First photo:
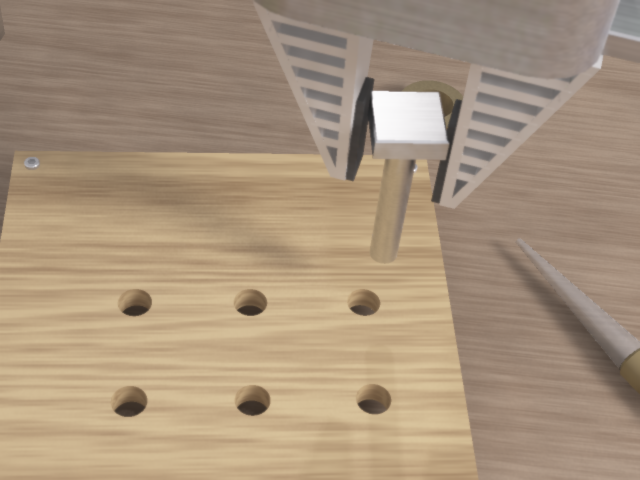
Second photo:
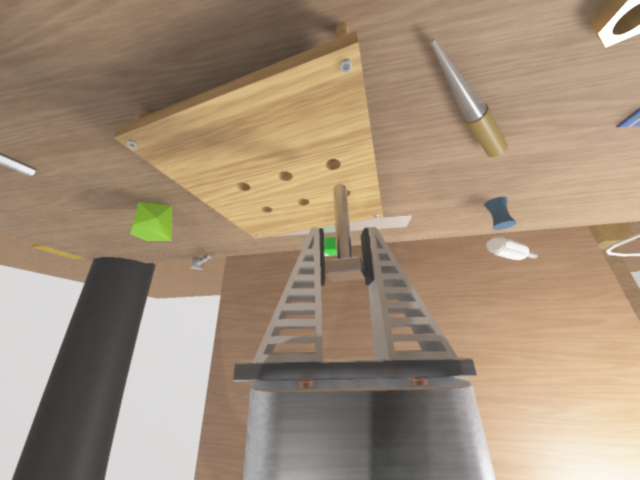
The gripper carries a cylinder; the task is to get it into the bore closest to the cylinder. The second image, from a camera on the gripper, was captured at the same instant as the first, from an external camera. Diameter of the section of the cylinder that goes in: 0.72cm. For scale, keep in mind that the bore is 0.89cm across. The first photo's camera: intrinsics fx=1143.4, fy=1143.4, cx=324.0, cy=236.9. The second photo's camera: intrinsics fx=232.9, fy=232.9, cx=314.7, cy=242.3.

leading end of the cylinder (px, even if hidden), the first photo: [383, 254]
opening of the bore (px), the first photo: [363, 302]
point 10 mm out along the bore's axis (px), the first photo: [367, 279]
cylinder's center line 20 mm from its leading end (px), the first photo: [392, 201]
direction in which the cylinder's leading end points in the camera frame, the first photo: [-0.08, 0.64, 0.76]
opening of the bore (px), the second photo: [333, 164]
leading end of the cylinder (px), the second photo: [339, 187]
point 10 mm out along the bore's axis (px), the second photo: [333, 178]
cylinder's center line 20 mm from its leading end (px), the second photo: [342, 220]
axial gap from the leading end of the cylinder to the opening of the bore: 18.1 mm
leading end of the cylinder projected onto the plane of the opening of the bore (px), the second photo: [337, 161]
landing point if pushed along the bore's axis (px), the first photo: [375, 297]
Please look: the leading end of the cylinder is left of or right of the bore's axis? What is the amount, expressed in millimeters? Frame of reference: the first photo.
2.8 mm right
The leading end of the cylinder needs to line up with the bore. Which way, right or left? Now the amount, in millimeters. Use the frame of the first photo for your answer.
2.8 mm left
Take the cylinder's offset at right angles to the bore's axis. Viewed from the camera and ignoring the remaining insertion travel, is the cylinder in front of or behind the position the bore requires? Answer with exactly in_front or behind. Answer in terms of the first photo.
behind
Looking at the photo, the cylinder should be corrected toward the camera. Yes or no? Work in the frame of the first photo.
Yes
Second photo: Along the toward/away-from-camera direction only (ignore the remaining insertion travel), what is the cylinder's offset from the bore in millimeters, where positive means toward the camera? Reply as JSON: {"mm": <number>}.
{"mm": 2.3}
